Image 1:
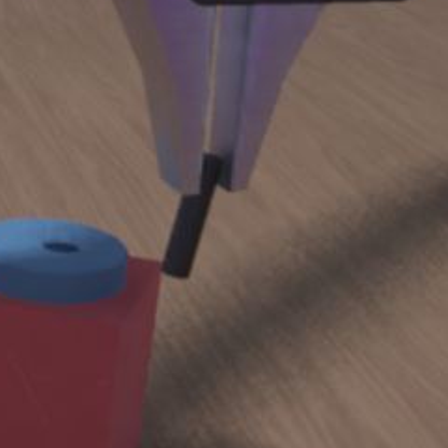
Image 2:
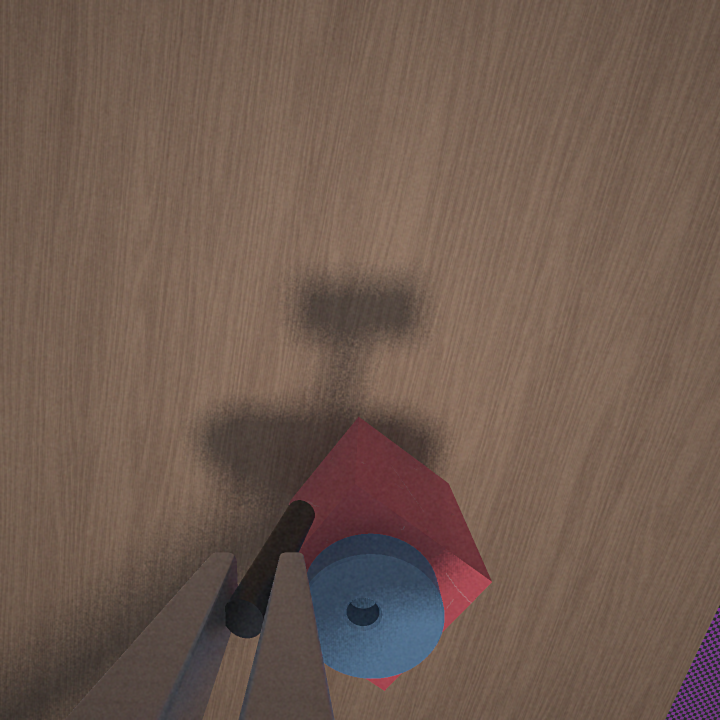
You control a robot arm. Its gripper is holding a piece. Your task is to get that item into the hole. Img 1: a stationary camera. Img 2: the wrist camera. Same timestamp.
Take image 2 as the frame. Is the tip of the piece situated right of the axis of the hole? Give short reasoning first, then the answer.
Tip at (300, 513), hole at (362, 614)
Gap along the axis ≈ 4.9 mm
Pushed straight in, it lands at (303, 503)
Its miss has a component of 71.4 px left
Scale that way ≈ 3.17 px/mm
Offset = 71.4 / 3.17 = 22.5 mm
Final answer: No
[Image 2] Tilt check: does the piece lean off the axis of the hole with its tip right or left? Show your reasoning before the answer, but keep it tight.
Tip at (300, 513)
30 mm back along its center line: (255, 596)
If it were straight, that would be at (274, 602)
The difference has a component of 20.4 px left
At about 4.82 px/mm, that's 20.4 / 4.82 = 4.2 mm
Its rear end leans asin(4.2 / 30) = 8° that way, so its tip points right
Final answer: Right
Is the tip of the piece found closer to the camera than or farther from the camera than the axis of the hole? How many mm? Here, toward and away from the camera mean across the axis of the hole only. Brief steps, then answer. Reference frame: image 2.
Image 2: tip at (300, 513), hole at (362, 614)
Image 1: tip at (174, 273), hole at (61, 245)
Let g be the gap along the axis, d the offset away from image 2's camera, and s the offset to the right in image 2
s ≈ -22.5 mm
In image 2 it looks -23.6 mm out along the axis: 0.73 g + 0.68 d + 0.08 s = -23.6
In image 1 it looks -4.7 mm out along the axis: 0.94 g + 0.31 d - 0.1 s = -4.7
Solving: g = 4.9 mm, d = -37.3 mm
Final answer: Closer, 37.3 mm
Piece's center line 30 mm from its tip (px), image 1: (203, 174)
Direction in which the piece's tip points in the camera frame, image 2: [0.15, -0.15, 0.98]
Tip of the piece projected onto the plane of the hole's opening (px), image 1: (172, 288)
